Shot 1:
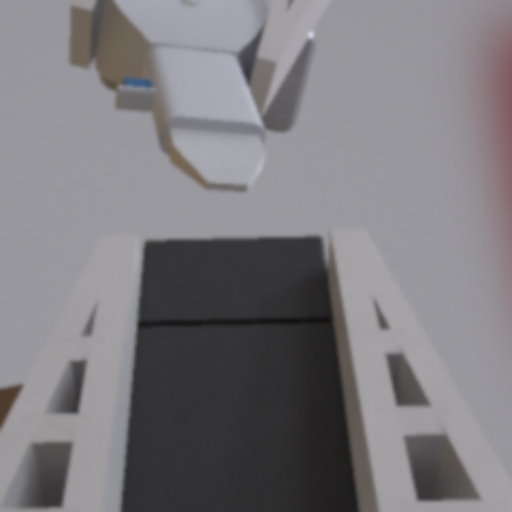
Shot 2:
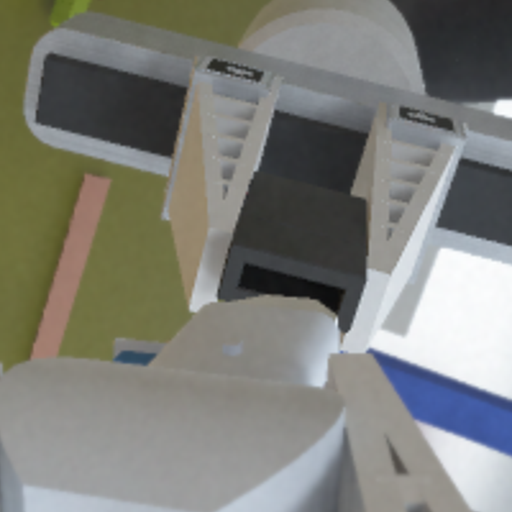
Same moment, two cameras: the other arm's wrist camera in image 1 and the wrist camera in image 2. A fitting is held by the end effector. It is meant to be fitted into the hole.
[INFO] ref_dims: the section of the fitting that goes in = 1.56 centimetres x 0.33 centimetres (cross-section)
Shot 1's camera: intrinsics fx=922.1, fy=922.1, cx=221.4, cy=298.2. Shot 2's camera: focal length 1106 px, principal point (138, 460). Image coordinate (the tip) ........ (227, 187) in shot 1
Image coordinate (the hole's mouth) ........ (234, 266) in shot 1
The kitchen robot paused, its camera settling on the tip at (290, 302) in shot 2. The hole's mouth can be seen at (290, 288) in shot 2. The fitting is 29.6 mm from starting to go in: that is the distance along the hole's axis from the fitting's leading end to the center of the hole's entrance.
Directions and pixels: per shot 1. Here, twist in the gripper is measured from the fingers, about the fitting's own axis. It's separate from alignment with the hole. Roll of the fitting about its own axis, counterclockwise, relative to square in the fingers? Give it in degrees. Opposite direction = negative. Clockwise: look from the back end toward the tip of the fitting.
-1
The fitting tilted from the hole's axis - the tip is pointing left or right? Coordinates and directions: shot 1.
Right
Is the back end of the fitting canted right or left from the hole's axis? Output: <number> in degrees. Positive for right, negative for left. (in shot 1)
-10
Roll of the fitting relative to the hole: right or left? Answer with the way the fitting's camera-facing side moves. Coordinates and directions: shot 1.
Right
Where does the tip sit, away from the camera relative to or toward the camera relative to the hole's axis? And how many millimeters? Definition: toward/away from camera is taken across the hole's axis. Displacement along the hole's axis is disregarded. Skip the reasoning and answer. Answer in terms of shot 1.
Away, 9.3 mm
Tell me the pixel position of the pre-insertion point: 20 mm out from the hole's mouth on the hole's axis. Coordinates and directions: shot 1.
(231, 174)
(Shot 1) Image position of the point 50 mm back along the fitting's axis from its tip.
(181, 39)
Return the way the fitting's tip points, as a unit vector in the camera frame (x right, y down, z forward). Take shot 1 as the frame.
[0.18, 0.67, -0.72]
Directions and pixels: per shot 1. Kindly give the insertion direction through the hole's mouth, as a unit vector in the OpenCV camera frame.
[0.01, 0.69, -0.73]
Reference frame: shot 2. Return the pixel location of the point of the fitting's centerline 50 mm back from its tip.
(172, 467)
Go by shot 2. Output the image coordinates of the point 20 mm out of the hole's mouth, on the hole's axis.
(282, 337)
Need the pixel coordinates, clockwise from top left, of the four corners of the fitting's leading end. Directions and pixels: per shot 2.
(266, 294), (315, 299), (315, 309), (266, 304)
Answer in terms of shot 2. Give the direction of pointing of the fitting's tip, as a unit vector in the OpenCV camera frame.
[0.34, -0.43, 0.83]
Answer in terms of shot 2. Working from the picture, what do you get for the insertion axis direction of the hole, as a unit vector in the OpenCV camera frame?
[0.18, -0.49, 0.86]
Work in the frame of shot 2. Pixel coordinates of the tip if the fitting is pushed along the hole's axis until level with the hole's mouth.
(302, 232)
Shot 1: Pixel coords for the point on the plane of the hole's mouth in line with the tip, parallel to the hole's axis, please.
(229, 318)
